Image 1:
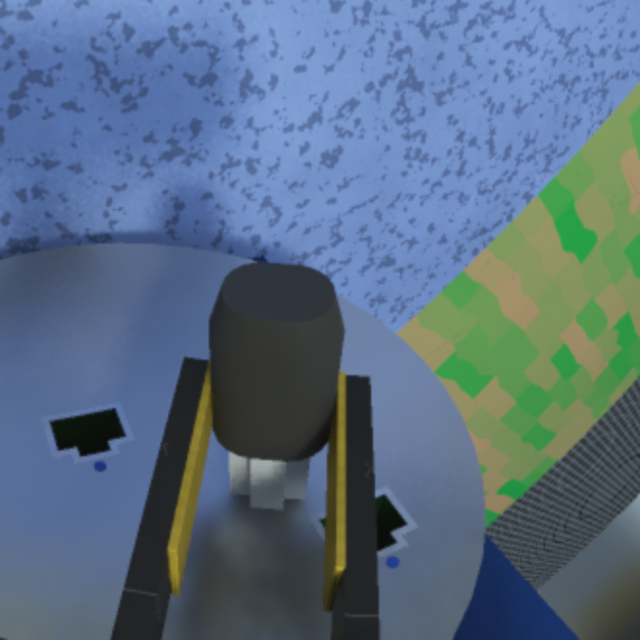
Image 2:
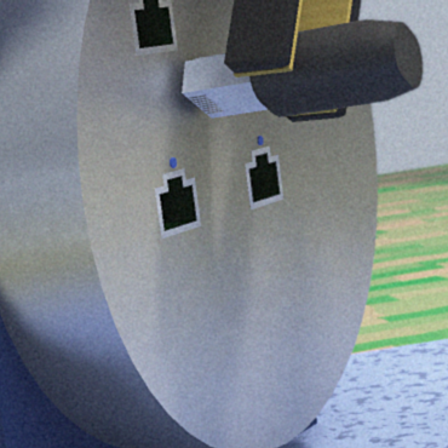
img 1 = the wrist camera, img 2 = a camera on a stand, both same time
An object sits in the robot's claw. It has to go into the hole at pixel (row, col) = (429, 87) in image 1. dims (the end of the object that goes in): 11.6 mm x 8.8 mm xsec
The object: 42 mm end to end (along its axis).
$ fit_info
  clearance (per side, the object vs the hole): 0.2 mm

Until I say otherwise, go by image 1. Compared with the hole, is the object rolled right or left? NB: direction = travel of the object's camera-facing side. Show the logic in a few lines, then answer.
Across its leading end, its midline runs from [232, 477] to [306, 483]
Matched to the hole, that would run from [235, 492] to [302, 468]
So it's rolled about 30° left
Final answer: left

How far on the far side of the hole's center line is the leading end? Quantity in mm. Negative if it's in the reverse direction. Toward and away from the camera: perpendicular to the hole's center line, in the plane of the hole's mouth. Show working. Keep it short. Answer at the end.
Image 1: leading end at [269, 480], hole at [87, 429]
Image 2: leading end at [197, 90], hole at [264, 181]
Let g be the gap along the axis, d the offset away from image 1's camera, and s the offset to the right in image 1
s ≈ 29.3 mm
In image 1 it looks -13.1 mm out along the axis: 0.64 g + 0.76 d - 0.14 s = -13.1
In image 2 it looks -11.3 mm out along the axis: 0.88 g - 0.09 d - 0.47 s = -11.3
Solving: g = 1.5 mm, d = -13.1 mm
Final answer: -13.1

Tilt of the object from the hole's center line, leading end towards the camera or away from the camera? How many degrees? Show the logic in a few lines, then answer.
Leading end at [269, 480]
30 mm back along its center line: [275, 360]
If it were straight, that would be at [282, 352]
The difference has a component of 7.5 px towards the camera
At about 5.39 px/mm, that's 7.5 / 5.39 = 1.4 mm
Its back end leans asin(1.4 / 30) = 3° that way, so its leading end points away from the camera
Final answer: away, 3 deg

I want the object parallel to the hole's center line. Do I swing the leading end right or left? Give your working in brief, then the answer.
Leading end at [269, 480]
30 mm back along its center line: [275, 360]
If it were straight, that would be at [282, 352]
The difference has a component of 8.7 px left
At about 7.62 px/mm, that's 8.7 / 7.62 = 1.1 mm
Its back end leans asin(1.1 / 30) = 2° that way, so its leading end points right
Final answer: left

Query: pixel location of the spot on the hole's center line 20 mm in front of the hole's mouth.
[74, 348]

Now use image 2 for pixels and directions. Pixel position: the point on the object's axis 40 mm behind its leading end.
[395, 57]

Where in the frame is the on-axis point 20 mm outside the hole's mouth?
[353, 174]

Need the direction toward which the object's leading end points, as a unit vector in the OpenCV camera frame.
[-0.84, 0.07, 0.54]

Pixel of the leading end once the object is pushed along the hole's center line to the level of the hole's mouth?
[191, 91]

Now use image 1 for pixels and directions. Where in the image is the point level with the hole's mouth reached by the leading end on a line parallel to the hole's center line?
[268, 485]

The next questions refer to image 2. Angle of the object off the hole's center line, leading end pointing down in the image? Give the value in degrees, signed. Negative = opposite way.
+2

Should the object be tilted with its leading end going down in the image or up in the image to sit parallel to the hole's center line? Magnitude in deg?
up, 2 deg
